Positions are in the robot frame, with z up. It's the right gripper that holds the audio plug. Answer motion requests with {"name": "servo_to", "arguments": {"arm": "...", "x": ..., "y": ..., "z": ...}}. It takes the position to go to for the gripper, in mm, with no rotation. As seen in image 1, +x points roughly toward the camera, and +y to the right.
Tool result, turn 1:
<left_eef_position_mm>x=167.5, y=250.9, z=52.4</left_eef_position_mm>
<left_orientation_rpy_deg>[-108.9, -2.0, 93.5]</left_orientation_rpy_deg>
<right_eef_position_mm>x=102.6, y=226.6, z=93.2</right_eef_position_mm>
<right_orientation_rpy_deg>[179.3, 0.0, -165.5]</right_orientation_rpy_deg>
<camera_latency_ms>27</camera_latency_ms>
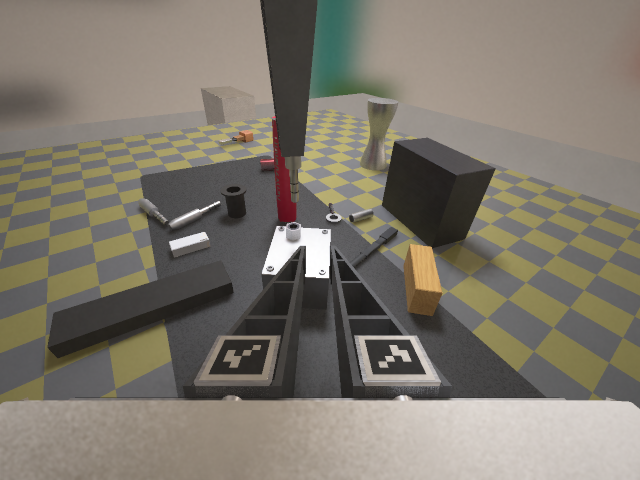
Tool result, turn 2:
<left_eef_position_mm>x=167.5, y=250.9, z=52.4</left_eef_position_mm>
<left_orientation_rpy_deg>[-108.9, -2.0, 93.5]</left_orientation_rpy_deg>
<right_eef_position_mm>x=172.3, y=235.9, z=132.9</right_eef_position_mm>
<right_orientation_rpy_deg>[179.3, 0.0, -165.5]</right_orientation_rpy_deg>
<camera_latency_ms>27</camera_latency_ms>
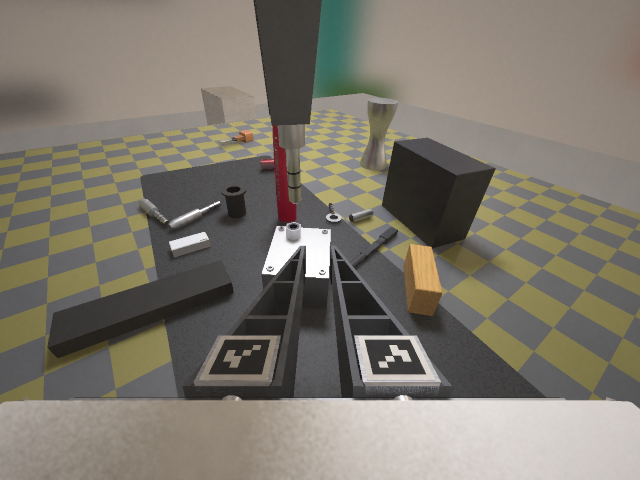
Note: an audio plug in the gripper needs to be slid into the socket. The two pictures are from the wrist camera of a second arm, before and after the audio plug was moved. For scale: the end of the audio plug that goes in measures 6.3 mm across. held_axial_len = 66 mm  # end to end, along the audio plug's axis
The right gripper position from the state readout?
x=172.3, y=235.9, z=132.9
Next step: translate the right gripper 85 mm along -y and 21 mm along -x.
{"name": "servo_to", "arguments": {"arm": "right", "x": 151.3, "y": 150.9, "z": 132.9}}
